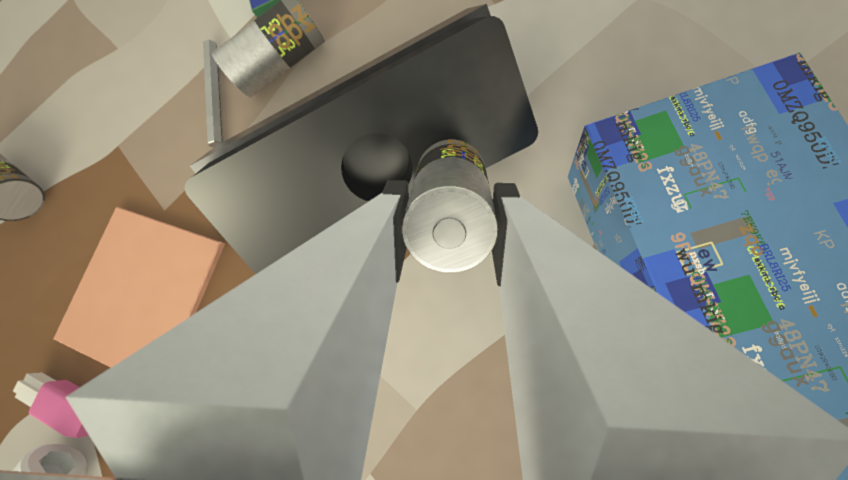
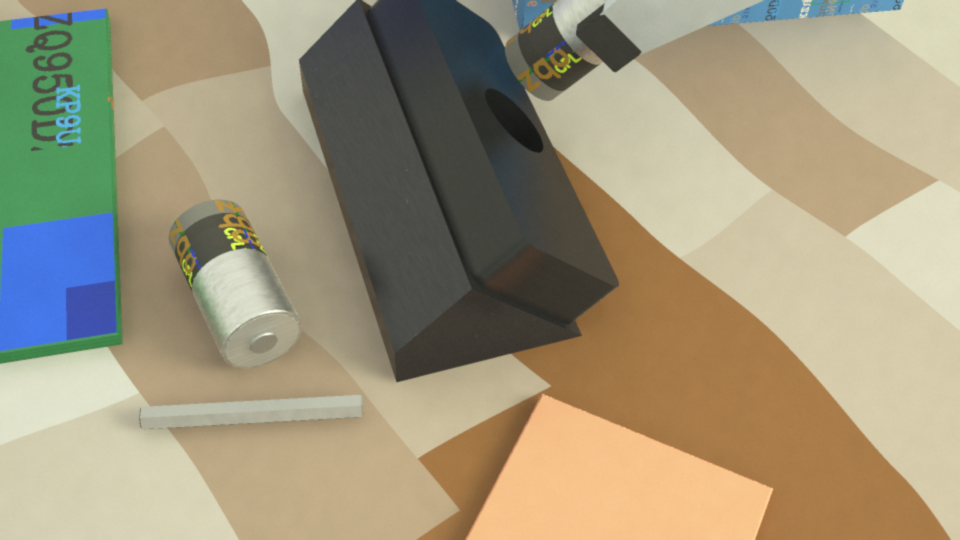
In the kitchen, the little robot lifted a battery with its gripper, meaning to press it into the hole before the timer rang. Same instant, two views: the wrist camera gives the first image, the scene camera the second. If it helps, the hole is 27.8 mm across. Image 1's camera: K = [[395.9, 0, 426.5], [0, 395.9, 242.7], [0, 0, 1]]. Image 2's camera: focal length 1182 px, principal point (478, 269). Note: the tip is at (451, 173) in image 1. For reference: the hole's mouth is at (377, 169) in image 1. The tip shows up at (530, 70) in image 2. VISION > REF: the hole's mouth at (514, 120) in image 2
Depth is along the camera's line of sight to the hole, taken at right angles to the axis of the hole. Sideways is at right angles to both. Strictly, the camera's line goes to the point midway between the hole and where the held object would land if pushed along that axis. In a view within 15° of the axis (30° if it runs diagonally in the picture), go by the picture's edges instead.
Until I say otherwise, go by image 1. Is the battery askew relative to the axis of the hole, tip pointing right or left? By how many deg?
11 degrees right
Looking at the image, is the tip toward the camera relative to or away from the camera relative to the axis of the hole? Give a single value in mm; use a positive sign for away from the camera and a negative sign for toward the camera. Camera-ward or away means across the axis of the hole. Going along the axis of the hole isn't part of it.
9
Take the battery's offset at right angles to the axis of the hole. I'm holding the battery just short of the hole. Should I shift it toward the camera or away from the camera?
I should shift it toward the camera.
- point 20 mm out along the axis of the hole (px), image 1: (379, 186)
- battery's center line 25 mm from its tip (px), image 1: (450, 197)
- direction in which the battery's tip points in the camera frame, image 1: [0.06, -0.47, 0.88]
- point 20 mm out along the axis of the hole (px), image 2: (558, 81)
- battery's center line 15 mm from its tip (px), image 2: (561, 45)
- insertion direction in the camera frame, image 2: [-0.70, 0.59, 0.40]
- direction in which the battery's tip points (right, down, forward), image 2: [-0.69, 0.46, 0.56]
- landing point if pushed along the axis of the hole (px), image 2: (513, 85)
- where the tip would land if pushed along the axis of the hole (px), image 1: (447, 167)
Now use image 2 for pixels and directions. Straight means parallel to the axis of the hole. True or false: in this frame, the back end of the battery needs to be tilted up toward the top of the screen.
True
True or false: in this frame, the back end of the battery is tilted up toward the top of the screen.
False
